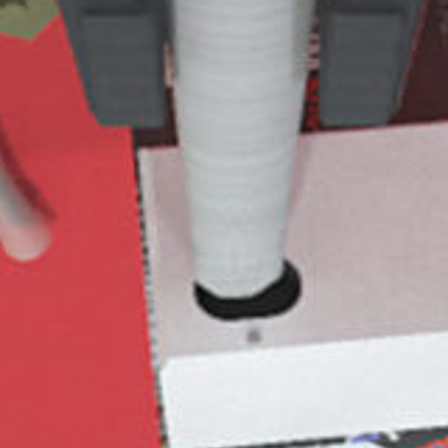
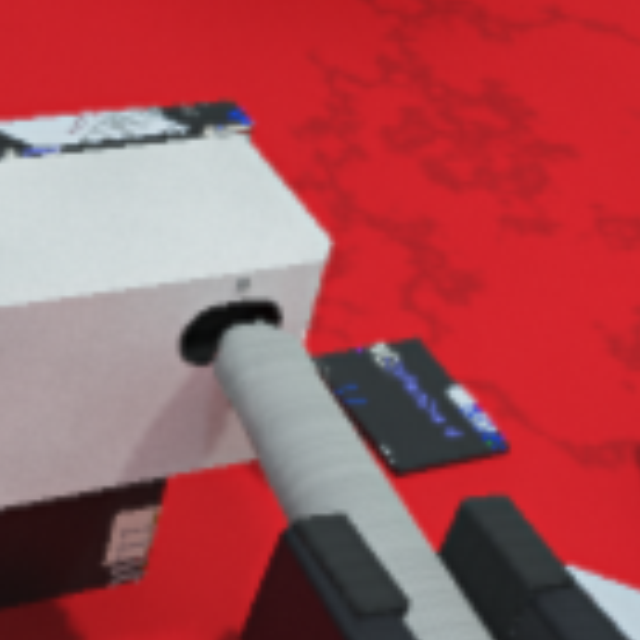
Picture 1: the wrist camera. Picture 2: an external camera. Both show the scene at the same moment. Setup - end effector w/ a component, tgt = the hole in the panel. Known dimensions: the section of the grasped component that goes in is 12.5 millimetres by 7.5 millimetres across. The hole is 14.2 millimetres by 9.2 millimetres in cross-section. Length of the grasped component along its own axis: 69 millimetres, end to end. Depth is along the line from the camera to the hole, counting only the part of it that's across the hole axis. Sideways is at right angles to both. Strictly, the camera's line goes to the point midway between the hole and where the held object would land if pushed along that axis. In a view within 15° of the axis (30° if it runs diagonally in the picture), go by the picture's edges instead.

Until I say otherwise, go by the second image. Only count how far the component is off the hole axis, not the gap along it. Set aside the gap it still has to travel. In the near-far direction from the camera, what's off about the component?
It's too far from the camera.
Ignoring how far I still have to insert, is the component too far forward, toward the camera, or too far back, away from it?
It's too far back.
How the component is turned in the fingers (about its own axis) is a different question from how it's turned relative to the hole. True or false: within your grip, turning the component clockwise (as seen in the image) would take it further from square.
False
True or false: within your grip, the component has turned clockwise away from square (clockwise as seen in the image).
False
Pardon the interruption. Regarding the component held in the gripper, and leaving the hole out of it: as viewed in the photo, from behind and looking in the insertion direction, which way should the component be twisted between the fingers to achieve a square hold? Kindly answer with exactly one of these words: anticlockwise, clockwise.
clockwise
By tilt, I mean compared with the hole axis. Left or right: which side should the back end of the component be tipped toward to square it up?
Right
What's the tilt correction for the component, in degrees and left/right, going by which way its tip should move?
6° left
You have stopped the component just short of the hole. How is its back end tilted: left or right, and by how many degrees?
Left, 6°
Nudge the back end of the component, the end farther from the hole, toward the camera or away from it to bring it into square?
Toward the camera
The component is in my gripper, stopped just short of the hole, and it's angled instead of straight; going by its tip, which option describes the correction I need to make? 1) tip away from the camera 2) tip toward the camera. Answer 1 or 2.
1
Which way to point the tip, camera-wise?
Away from the camera.
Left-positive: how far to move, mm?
1 mm
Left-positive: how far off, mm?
-1 mm
